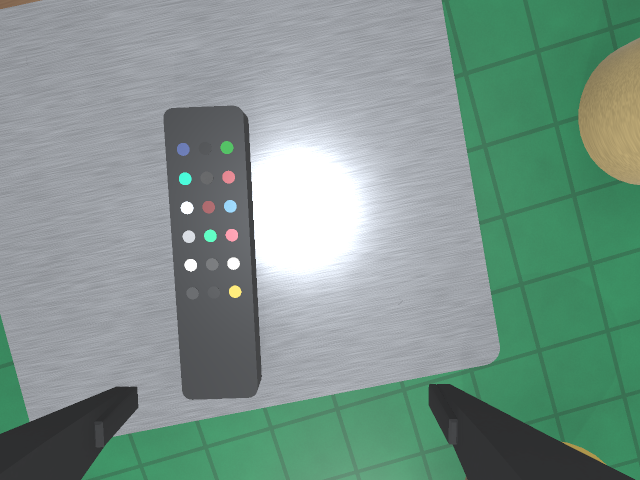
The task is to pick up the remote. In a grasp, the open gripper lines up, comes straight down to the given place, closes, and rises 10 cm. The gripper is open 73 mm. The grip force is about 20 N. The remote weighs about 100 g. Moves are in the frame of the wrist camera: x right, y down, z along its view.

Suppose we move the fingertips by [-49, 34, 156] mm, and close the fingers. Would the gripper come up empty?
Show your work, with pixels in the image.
Open fingertips: [164, 362] and [284, 361]
Their height above the table: 3 mm
Way in: clear.
The fingers overlap it by 14 mm from their tips.
Width at the pads: 43 mm
Once gripped, the pads press on it head-on.
Weight: about 100 g
Center of mass: [215, 255], 66 mm horizontally from the middle of where it's gripped
The pads can hold that.
Answer: No
